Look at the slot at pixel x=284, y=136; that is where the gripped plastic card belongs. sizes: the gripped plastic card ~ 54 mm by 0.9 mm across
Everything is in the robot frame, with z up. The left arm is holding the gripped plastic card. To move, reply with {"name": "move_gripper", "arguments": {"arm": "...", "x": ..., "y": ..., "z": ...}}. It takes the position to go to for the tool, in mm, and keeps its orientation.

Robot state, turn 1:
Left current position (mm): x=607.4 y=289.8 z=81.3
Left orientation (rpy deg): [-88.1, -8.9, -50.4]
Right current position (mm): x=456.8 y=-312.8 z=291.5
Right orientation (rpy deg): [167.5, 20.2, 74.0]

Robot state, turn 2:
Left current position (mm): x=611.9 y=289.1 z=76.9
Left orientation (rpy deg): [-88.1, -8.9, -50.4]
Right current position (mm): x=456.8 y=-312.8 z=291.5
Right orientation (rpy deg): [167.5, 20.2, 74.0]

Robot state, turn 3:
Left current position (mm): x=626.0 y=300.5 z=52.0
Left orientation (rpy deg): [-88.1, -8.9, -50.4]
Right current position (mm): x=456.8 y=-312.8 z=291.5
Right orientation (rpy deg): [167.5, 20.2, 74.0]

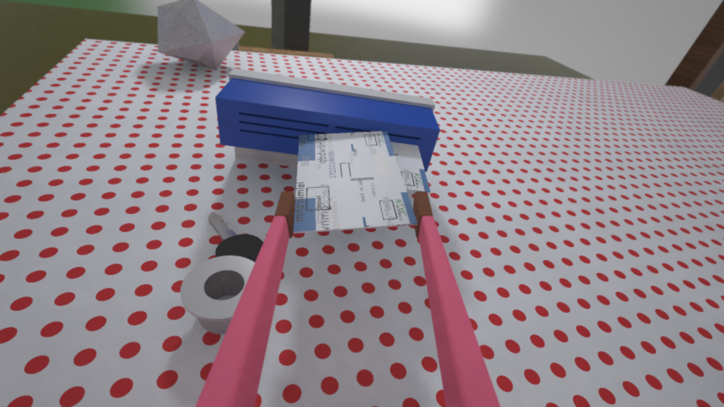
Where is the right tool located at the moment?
x=456.8 y=-312.8 z=291.5
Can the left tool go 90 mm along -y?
{"name": "move_gripper", "arguments": {"arm": "left", "x": 626.0, "y": 210.5, "z": 52.0}}
